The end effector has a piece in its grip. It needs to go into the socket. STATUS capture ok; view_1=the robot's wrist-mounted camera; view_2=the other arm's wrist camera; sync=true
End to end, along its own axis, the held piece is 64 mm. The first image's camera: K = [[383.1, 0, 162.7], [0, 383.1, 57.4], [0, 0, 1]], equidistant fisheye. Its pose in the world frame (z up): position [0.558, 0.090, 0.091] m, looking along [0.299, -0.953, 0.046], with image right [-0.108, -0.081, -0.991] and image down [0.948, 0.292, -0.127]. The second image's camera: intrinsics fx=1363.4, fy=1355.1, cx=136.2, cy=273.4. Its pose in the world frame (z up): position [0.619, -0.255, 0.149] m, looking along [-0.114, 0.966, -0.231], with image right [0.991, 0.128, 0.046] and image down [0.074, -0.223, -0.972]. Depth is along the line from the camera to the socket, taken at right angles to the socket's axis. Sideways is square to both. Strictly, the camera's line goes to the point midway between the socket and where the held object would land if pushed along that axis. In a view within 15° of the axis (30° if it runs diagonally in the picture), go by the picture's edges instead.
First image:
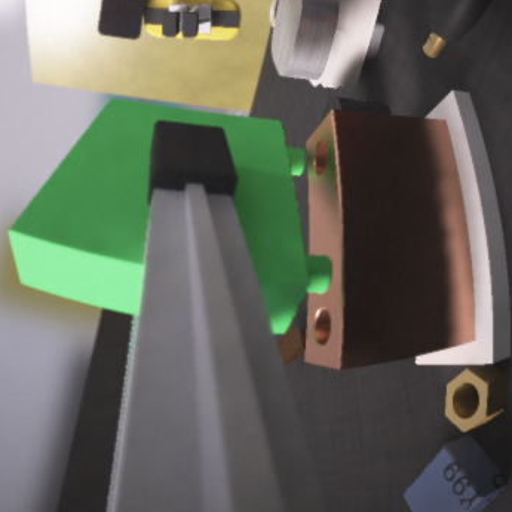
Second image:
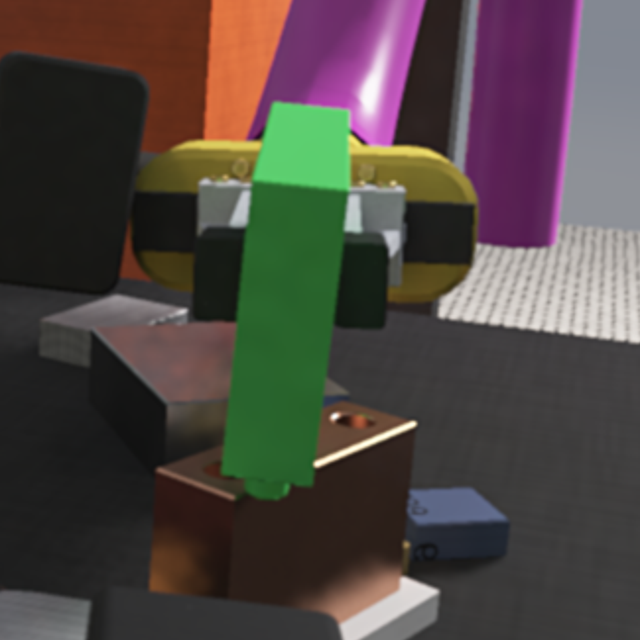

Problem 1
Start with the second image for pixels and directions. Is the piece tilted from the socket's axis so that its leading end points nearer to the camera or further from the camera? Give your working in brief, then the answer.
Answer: If it were straight, the piece would be seen about 70° from end-on
It's seen about 64° from end-on
Its rear end leans 70 - 64 = 6° nearer to the camera, so its leading end points further from the camera
So: further

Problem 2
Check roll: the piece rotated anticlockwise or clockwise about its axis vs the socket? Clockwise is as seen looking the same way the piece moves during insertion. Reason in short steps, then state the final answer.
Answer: Across its leading end, its midline runs from (252, 437) to (291, 442)
Matched to the socket, that would run from (256, 433) to (287, 446)
So it's rolled about 34° anticlockwise
So: anticlockwise

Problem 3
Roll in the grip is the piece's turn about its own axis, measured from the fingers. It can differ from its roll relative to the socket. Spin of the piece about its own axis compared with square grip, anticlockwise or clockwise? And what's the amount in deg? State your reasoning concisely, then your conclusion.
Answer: Across its leading end, its midline runs from (252, 437) to (291, 442)
Square in the fingers, that would run from (252, 437) to (291, 442)
So it's rolled about 0°
So: 0°

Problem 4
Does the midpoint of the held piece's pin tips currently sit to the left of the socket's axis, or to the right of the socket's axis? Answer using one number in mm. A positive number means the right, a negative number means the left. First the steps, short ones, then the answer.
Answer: Leading end at (272, 439), socket at (294, 443)
Gap along the axis ≈ 2.8 mm
Pushed straight in, it lands at (271, 452)
Its miss has a component of 22.4 px to the left
Scale that way ≈ 4.79 px/mm
Offset = 22.4 / 4.79 = 4.7 mm
So: -4.7

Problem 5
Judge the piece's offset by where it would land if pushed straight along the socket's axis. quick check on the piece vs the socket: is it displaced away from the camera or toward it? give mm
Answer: toward the camera, 6.4 mm

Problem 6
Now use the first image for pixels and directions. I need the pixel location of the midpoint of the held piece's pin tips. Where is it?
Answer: (313, 208)

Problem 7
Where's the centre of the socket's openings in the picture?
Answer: (323, 238)

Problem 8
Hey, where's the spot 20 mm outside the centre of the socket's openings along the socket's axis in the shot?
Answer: (248, 235)

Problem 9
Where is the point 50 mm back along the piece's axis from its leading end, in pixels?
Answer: (123, 183)

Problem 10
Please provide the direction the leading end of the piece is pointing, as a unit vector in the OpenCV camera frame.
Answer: [0.98, 0.12, -0.15]

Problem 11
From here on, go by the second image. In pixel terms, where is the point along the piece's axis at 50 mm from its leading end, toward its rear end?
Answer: (298, 211)

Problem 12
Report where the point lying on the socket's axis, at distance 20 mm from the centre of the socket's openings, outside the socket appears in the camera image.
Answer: (301, 354)

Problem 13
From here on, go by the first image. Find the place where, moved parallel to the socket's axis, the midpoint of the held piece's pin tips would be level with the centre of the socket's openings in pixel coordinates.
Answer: (323, 209)

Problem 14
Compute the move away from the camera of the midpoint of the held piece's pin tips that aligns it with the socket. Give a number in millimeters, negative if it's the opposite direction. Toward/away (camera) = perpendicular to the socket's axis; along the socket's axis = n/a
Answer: -1.9

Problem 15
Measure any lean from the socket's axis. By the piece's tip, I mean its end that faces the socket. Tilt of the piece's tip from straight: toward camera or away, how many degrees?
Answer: Toward, 6°

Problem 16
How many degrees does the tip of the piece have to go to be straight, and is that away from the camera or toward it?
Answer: 6°, away from the camera
